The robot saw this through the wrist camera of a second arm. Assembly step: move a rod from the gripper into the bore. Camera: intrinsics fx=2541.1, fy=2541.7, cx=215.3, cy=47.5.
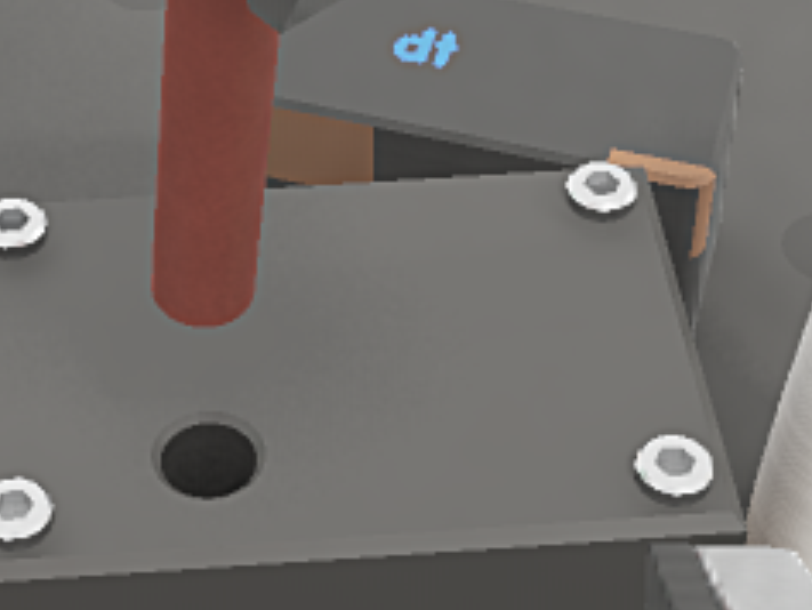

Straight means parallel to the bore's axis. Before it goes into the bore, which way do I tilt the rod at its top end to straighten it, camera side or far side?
Far side
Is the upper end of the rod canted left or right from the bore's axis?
right
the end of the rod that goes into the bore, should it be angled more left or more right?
right
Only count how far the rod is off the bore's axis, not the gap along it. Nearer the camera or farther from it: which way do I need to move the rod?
Farther from it.
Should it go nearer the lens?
No
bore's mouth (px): [208, 454]
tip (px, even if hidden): [202, 294]
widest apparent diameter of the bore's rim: 97 px
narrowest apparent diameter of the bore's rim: 75 px
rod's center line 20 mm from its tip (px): [214, 127]
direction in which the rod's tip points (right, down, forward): [-0.05, 0.70, 0.71]
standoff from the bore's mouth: 24.0 mm
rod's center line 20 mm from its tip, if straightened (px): [195, 111]
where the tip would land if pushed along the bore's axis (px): [209, 484]
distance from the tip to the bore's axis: 3.4 mm
